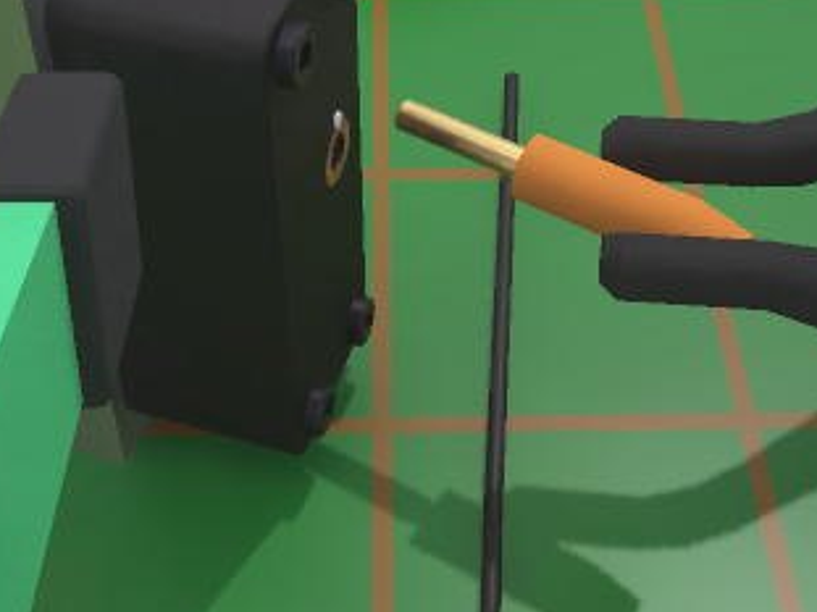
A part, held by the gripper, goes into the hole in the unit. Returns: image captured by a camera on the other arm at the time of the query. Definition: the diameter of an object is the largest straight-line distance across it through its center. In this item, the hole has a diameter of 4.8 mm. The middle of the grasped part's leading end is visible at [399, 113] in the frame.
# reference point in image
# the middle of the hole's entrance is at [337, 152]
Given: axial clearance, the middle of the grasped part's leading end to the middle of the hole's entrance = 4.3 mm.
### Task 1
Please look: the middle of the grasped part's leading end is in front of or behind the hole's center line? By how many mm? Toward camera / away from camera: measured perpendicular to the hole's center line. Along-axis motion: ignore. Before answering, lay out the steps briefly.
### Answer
Tip at [399, 113], hole at [337, 152]
Gap along the axis ≈ 4.3 mm
Pushed straight in, it lands at [367, 106]
Its miss has a component of 19.1 px away from the viewer
Scale that way ≈ 2.17 px/mm
Offset = 19.1 / 2.17 = 8.8 mm
Answer: Behind, 8.8 mm

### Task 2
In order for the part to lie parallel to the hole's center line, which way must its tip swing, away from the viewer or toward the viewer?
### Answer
Toward

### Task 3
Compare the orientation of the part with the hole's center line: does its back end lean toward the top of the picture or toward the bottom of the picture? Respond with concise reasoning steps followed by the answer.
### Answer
Tip at [399, 113]
30 mm back along its center line: [618, 204]
If it were straight, that would be at [638, 162]
The difference has a component of 45.3 px toward the bottom of the picture
At about 8.48 px/mm, that's 45.3 / 8.48 = 5.3 mm
Its back end leans asin(5.3 / 30) = 10° that way, so its tip points toward the top of the picture
Answer: Down

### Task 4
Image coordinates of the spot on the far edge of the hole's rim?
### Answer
[343, 152]

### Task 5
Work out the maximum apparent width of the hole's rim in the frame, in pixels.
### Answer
40 px

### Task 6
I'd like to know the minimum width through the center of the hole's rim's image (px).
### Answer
11 px

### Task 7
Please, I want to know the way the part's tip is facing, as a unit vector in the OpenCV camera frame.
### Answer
[-0.84, -0.37, 0.39]

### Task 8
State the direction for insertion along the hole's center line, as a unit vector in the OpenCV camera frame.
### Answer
[-0.95, -0.21, 0.24]

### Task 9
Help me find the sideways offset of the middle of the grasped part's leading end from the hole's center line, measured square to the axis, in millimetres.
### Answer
10.8 mm
